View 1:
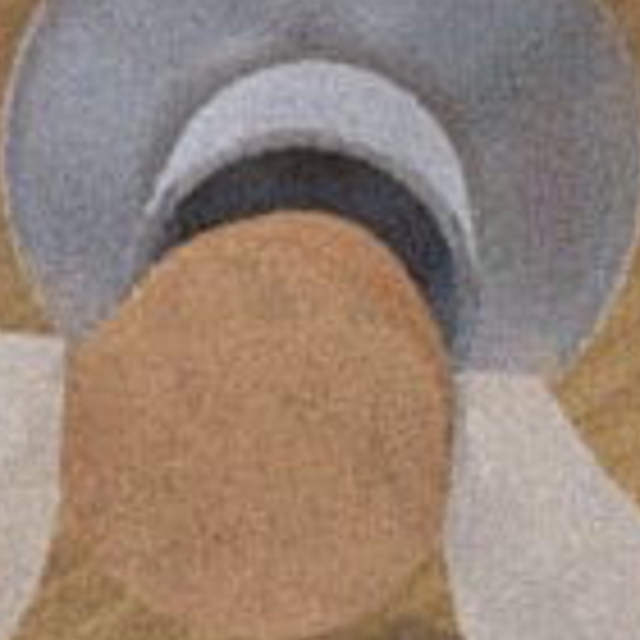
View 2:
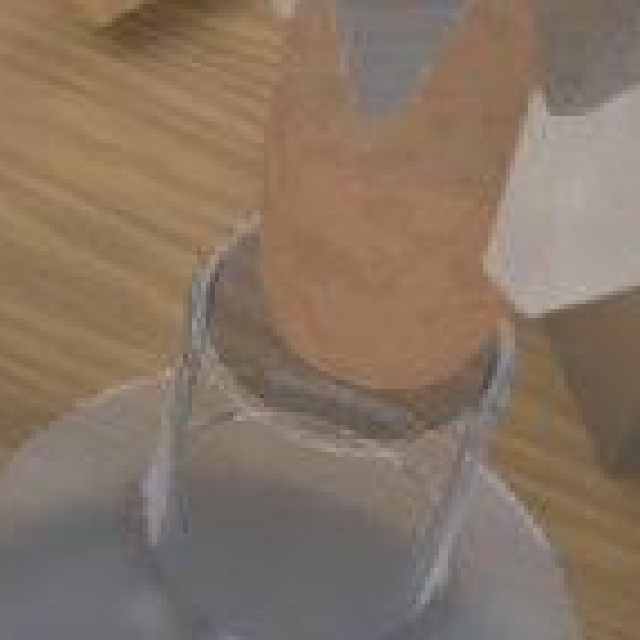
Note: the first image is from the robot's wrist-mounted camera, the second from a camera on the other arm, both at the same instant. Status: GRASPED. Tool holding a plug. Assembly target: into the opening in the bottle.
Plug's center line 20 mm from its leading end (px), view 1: (270, 407)
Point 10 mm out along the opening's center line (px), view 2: (373, 247)
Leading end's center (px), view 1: (300, 329)
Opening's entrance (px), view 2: (352, 321)
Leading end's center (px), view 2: (372, 296)
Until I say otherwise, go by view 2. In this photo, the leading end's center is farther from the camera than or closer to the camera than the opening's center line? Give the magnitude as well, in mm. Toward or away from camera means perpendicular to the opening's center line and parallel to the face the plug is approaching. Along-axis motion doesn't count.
1.3 mm farther
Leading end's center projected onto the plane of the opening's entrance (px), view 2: (367, 315)
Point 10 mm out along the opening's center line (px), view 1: (296, 336)
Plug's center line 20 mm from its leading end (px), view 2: (427, 151)
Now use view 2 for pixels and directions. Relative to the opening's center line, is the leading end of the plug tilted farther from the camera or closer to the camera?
Farther
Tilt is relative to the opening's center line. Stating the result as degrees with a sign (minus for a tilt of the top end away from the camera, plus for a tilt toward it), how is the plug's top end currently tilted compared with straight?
+3°
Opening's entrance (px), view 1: (301, 301)
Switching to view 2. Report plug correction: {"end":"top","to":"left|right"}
{"end":"top","to":"left"}
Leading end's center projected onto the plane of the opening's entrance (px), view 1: (302, 320)
